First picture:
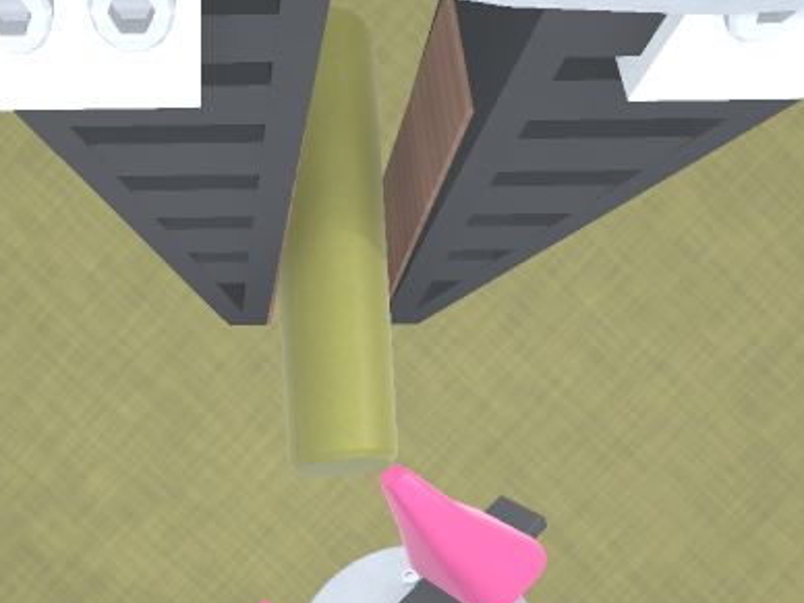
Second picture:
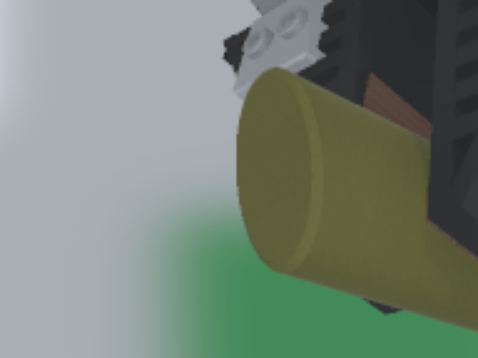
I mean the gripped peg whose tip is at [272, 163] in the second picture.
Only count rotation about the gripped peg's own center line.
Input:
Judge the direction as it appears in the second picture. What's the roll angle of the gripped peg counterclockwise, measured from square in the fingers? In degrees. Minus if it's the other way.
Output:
+7
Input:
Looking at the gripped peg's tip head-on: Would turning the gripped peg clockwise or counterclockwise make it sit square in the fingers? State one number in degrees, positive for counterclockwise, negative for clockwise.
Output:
-7
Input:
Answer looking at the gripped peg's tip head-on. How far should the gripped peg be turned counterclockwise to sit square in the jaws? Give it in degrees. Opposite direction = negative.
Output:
-7
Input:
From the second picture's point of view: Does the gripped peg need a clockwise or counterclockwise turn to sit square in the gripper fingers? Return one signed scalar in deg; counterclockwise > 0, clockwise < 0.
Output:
-7
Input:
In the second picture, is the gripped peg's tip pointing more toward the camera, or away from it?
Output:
toward
